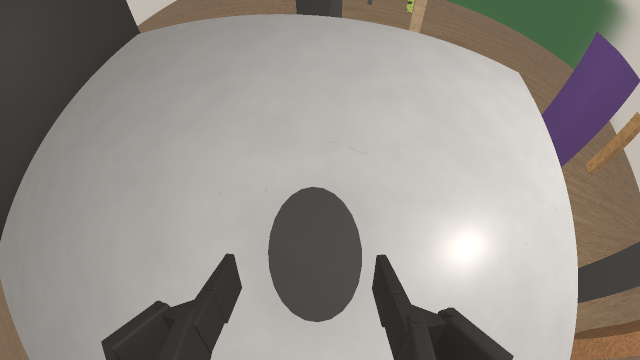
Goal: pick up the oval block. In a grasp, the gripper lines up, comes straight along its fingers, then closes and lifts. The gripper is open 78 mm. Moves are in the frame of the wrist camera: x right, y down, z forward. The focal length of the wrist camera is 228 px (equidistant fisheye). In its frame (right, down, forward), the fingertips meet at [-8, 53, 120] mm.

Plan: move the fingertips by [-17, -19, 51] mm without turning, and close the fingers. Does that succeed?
No.

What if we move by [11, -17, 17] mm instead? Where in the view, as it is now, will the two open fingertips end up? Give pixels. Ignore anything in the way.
[261, 238] and [386, 236]

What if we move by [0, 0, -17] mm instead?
[227, 283] and [381, 286]

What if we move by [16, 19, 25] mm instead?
[274, 284] and [386, 282]

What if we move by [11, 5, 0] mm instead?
[257, 280] and [391, 279]

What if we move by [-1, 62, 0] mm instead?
[248, 350] and [363, 352]

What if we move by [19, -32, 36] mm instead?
[279, 211] and [389, 209]

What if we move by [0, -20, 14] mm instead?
[243, 233] and [370, 233]
